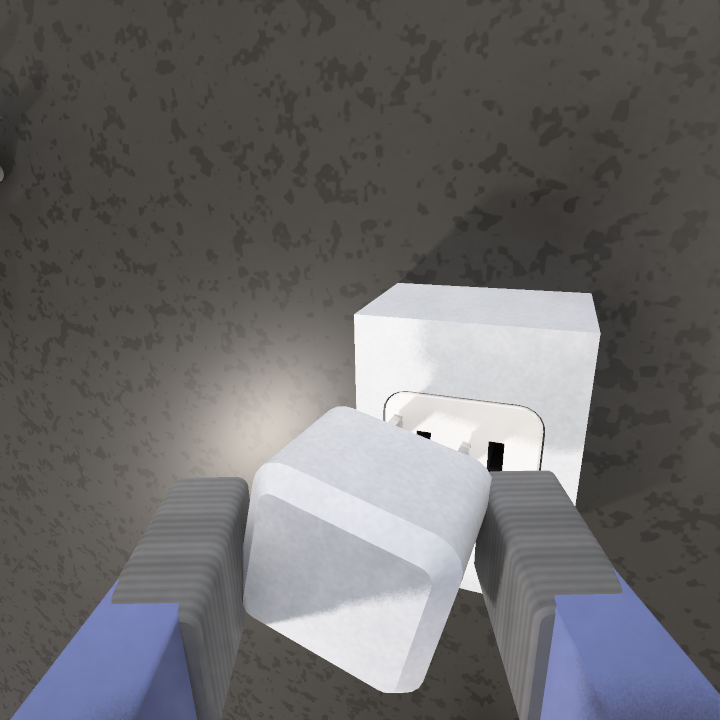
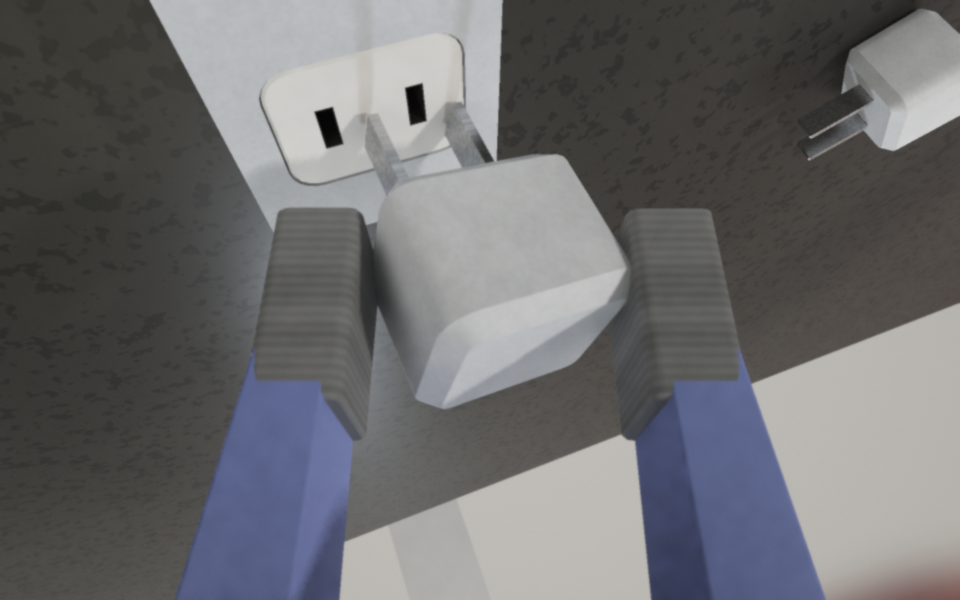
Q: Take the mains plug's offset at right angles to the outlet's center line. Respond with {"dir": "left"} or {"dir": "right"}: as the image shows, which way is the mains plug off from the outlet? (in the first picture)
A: {"dir": "left"}
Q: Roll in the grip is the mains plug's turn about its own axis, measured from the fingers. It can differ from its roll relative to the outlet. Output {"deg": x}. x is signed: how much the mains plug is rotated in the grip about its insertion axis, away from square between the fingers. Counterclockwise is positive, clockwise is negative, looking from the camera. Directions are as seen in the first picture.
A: {"deg": -14}
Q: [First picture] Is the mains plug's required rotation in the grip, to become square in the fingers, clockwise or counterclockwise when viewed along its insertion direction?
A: Counterclockwise
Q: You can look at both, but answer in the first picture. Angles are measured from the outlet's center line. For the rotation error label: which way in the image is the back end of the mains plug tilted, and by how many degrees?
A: Left, 4°
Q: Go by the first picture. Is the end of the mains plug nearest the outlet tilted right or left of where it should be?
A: right
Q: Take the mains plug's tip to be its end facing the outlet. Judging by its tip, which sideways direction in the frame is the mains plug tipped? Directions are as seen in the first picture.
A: Right
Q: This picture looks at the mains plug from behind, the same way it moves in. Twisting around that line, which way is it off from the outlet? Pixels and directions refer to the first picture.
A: Clockwise.
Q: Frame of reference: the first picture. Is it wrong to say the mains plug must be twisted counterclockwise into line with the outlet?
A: No
